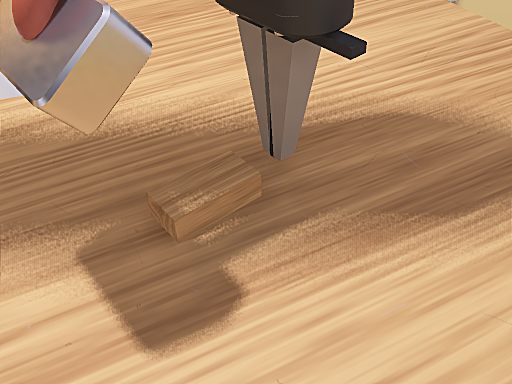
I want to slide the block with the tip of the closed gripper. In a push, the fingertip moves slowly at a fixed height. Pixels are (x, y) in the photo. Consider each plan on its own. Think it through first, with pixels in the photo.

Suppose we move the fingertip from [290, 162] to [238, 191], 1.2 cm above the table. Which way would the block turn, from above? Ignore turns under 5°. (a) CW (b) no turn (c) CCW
Center of mass: [205, 193]
Looking along the push, its line passes 1.3 cm left of the center of mass.
Pushing on the left turns it clockwise.
Answer: a

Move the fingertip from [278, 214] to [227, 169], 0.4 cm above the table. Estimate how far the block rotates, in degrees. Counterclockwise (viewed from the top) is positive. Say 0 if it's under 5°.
Center of mass: [205, 193]
Looking along the push, its line passes 2.4 cm right of the center of mass.
Pushing on the right turns it counterclockwise.
Answer: 51

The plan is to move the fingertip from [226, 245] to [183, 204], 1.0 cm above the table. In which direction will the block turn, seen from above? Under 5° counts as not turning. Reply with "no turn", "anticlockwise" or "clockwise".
Center of mass: [205, 193]
Looking along the push, its line passes 1.5 cm left of the center of mass.
Pushing on the left turns it clockwise.
Answer: clockwise

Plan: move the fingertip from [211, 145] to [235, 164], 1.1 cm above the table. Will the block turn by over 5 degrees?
Center of mass: [205, 193]
Looking along the push, its line passes 2.6 cm left of the center of mass.
Pushing on the left turns it clockwise.
Answer: Yes
